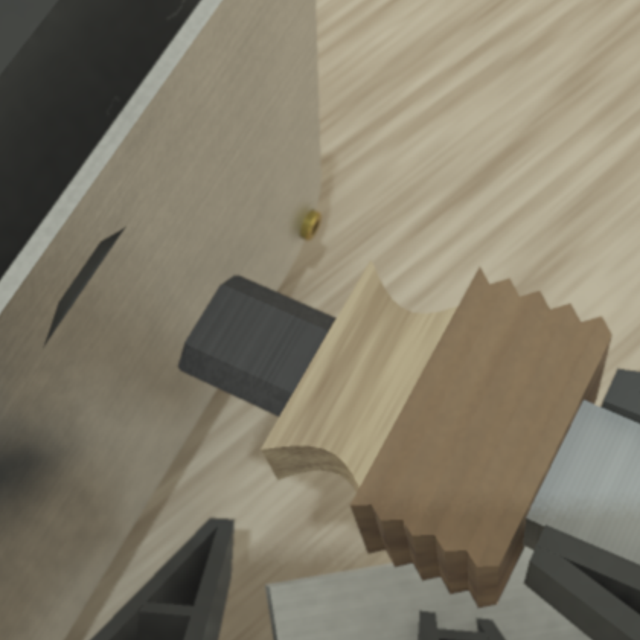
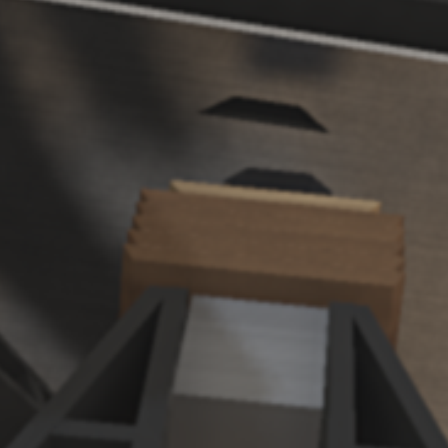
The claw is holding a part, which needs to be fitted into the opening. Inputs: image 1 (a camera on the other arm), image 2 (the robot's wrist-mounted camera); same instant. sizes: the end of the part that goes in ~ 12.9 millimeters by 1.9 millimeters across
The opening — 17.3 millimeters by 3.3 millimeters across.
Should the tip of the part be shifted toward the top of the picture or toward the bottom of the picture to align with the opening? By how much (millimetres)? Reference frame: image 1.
2.0 mm down

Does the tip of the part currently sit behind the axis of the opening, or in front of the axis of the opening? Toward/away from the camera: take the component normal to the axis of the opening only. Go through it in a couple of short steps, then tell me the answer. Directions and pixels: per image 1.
Image 1: tip at [204, 316], opening at [82, 278]
Image 2: tip at [278, 176], opening at [265, 112]
Let g be the gap along the axis, d the offset away from image 1's camera, and s the offset downward in image 1
s ≈ -2.0 mm
In image 1 it looks 13.3 mm out along the axis: 0.91 g + 0.41 d = 13.3
In image 2 it looks 7.5 mm out along the axis: 0.47 g + 0.84 d + 0.29 s = 7.5
Solving: g = 13.7 mm, d = 1.9 mm
Answer: Behind

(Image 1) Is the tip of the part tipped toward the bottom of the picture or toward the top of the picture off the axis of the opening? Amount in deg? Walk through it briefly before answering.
Tip at [204, 316]
30 mm back along its center line: [450, 428]
If it were straight, that would be at [451, 434]
The difference has a component of 5.0 px toward the top of the picture
At about 9.6 px/mm, that's 5.0 / 9.6 = 0.5 mm
Its rear end leans asin(0.5 / 30) = 1° that way, so its tip points toward the bottom of the picture
Answer: 1° down

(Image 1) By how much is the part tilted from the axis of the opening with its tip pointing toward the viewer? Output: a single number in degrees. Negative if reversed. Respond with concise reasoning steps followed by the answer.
Tip at [204, 316]
30 mm back along its center line: [450, 428]
If it were straight, that would be at [451, 434]
The difference has a component of 2.3 px toward the viewer
At about 0.8 px/mm, that's 2.3 / 0.8 = 2.9 mm
Its rear end leans asin(2.9 / 30) = 6° that way, so its tip points away from the viewer
Answer: -6
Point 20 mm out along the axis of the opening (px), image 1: [242, 355]
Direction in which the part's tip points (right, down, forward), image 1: [-0.88, -0.40, 0.25]
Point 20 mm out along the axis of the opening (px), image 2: [255, 191]
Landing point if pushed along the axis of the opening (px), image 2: [284, 123]
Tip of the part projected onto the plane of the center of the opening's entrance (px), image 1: [97, 265]
